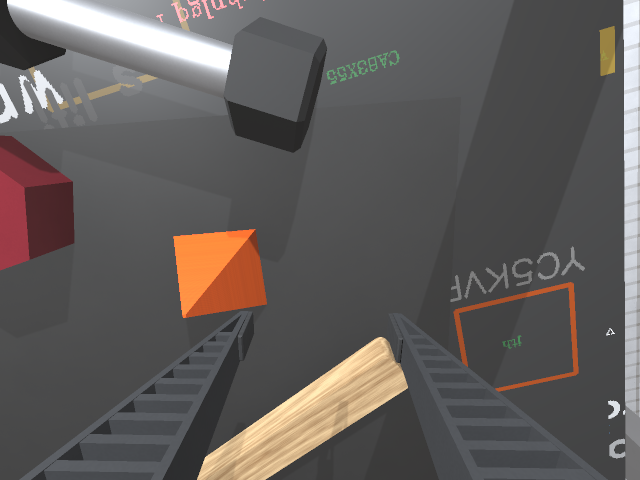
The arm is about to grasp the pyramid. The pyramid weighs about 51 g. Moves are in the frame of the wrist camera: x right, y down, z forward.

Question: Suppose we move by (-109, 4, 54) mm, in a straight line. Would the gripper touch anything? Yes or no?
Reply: Yes
